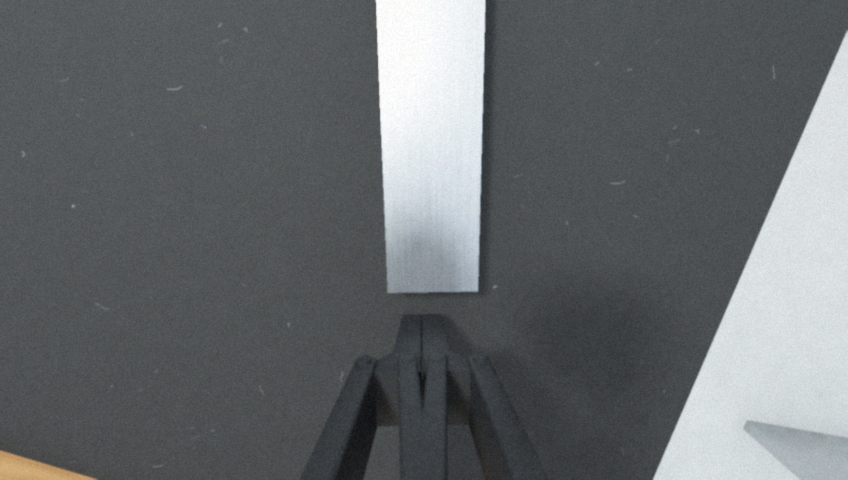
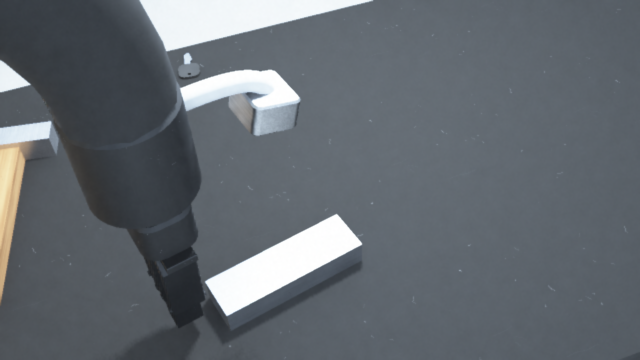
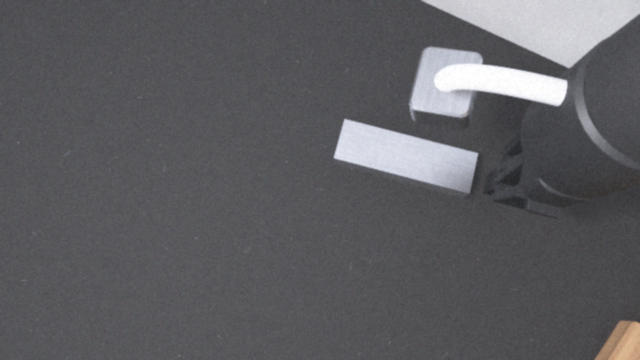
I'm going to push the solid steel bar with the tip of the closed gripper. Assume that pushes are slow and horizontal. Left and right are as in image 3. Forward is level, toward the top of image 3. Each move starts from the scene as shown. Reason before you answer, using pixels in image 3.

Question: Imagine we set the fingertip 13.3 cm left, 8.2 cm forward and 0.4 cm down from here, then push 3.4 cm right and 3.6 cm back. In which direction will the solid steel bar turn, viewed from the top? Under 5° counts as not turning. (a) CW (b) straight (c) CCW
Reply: Center of mass: [404, 158]
Path: [351, 105] to [387, 141]
Looking along the push, its line passes 0.1 cm left of the center of mass.
The fingertip meets that side 59° from head-on, so it slides along it, and the force ends up right of the center of mass.
That turns it counterclockwise.
Answer: c

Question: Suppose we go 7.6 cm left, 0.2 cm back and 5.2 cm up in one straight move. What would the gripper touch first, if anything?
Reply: Path of the gripper's tip: [496, 187] to [426, 177]
Height above the table: 1.5 cm to 6.7 cm
Nothing is in the way.
Answer: Nothing
